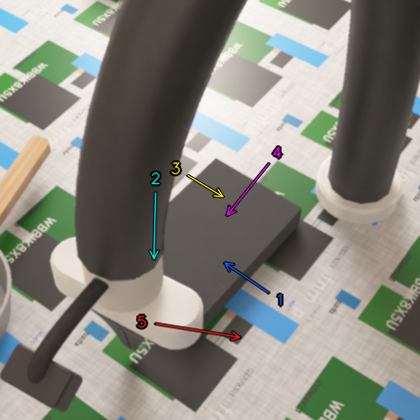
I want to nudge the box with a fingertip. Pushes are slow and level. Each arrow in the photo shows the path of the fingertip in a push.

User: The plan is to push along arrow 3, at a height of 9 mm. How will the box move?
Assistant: It slides, and turns clockwise by about 20° (seen from above).
